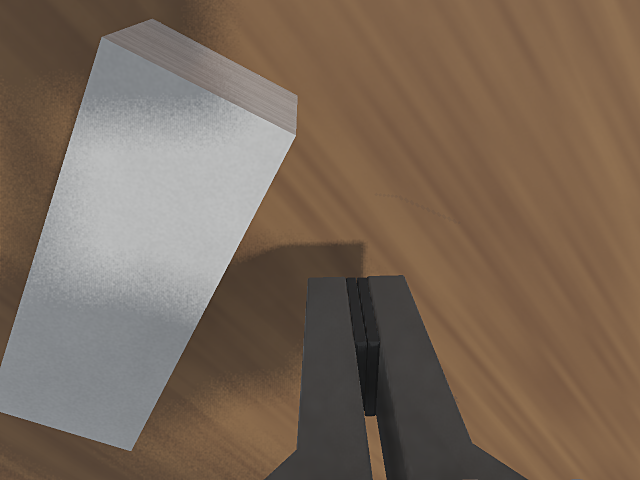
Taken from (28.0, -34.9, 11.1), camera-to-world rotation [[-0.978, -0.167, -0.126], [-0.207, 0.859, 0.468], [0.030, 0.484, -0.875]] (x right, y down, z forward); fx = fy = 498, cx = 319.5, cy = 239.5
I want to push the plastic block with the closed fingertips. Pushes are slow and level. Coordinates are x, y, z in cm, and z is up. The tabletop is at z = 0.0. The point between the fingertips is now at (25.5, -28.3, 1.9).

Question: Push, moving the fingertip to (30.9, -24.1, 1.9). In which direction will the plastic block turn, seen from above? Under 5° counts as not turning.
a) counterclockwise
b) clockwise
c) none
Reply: b

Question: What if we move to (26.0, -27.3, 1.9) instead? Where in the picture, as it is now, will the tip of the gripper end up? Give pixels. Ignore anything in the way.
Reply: (324, 342)

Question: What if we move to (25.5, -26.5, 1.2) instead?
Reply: (335, 352)
